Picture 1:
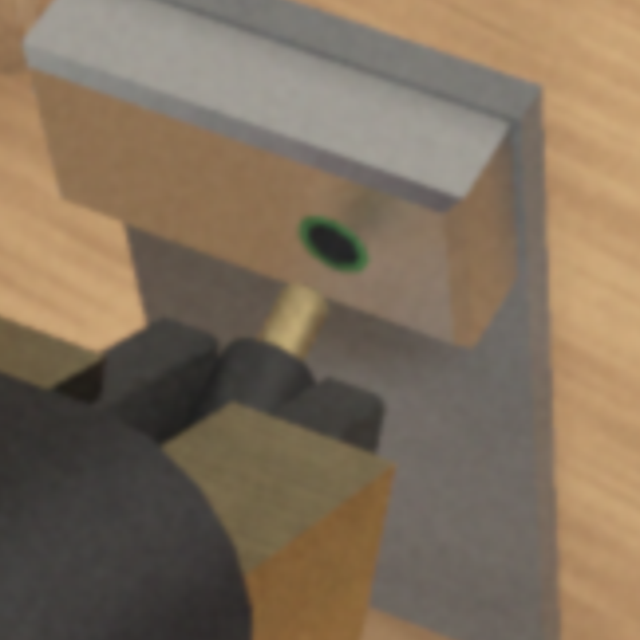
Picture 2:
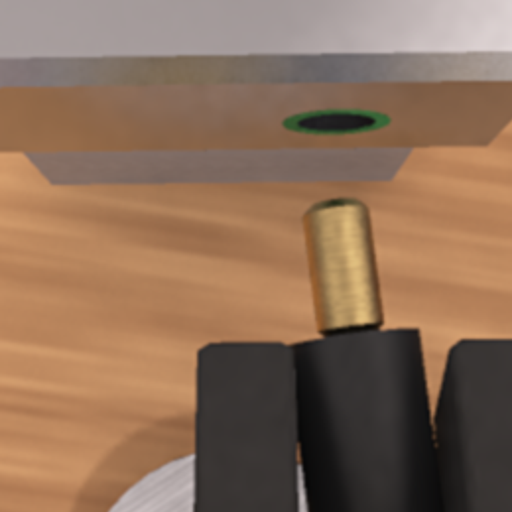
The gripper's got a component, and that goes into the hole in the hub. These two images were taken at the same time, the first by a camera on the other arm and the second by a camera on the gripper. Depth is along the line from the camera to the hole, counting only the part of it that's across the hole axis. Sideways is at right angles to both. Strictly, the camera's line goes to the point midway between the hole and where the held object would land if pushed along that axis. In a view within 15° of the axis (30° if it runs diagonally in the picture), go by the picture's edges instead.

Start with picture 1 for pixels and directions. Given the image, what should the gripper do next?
Tilt the component's tail end 6 degrees left and 4 degrees away from the camera, pivoting on its tip. Move the component 0.8 mm left and 1.9 mm towards the camera. Then push it straight in.
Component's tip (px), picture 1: (307, 296)
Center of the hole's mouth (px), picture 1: (333, 244)
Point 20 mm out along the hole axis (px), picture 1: (243, 378)
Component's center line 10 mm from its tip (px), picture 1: (272, 365)
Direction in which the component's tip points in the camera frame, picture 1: [0.31, -0.79, 0.53]
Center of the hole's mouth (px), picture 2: (336, 122)
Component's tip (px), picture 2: (334, 202)
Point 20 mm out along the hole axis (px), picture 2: (339, 374)
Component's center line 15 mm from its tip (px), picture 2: (358, 386)
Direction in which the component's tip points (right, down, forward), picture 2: [-0.13, -0.99, 0.04]
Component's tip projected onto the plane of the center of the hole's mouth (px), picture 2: (333, 128)
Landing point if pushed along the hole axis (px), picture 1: (334, 257)
